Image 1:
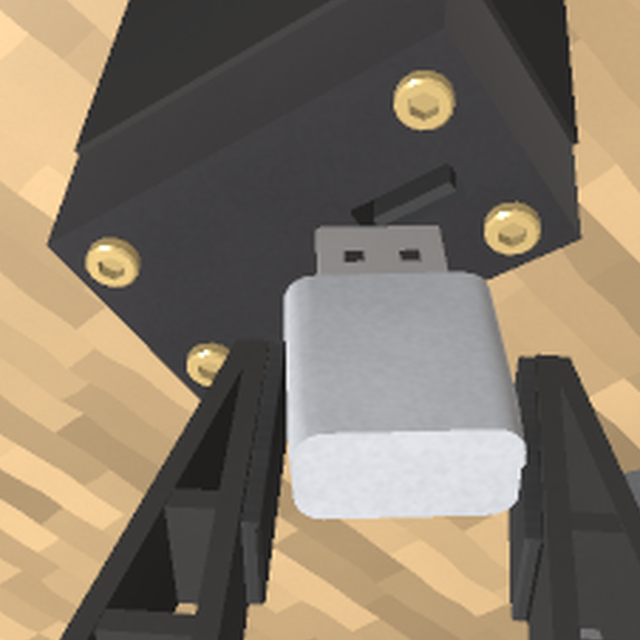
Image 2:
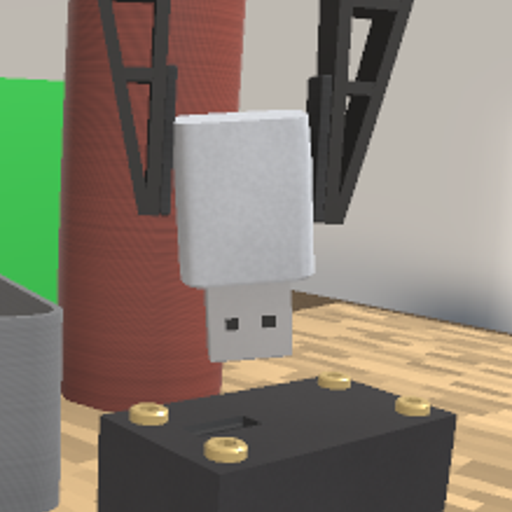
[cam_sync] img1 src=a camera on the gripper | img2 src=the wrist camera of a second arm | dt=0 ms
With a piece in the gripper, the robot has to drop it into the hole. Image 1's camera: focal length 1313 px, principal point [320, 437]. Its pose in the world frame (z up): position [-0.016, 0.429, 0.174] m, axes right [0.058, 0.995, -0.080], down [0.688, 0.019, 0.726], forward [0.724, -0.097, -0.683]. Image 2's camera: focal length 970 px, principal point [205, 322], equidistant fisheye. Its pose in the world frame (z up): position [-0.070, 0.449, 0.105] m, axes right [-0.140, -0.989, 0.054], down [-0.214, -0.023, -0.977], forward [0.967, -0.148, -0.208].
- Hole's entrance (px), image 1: [409, 203]
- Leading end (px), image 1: [377, 245]
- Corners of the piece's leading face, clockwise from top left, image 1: [316, 226], [439, 223], [436, 263], [316, 265]
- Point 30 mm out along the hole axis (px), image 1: [398, 401]
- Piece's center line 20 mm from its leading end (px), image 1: [393, 364]
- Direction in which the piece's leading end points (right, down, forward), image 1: [-0.04, -0.63, 0.77]
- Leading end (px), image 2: [249, 354]
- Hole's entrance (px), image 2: [222, 425]
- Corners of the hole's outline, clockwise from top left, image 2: [180, 427], [242, 415], [263, 423], [200, 436]
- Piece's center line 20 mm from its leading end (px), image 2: [244, 220]
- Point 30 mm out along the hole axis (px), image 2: [234, 229]
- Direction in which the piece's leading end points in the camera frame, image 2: [0.05, 0.94, 0.34]
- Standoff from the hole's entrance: 12.2 mm
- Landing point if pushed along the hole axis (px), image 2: [244, 434]
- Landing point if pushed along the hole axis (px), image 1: [383, 172]
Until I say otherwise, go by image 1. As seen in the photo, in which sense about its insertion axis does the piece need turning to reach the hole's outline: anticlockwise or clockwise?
anticlockwise
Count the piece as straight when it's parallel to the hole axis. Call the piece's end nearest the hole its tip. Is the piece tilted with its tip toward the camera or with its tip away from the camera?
It's tilted 7° with its tip away from the camera.
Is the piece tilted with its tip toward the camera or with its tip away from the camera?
It's tilted 7° with its tip away from the camera.
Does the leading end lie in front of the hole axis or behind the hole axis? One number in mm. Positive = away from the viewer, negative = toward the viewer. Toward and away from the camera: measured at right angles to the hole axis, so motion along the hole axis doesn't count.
-3.8
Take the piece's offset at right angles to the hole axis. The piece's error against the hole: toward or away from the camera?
Toward
